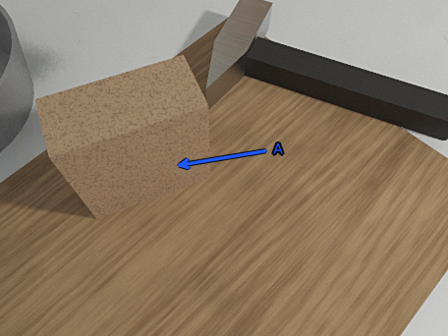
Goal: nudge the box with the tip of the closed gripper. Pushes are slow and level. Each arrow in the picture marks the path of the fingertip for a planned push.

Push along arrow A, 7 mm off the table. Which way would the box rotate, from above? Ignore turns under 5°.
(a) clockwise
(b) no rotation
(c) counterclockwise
b
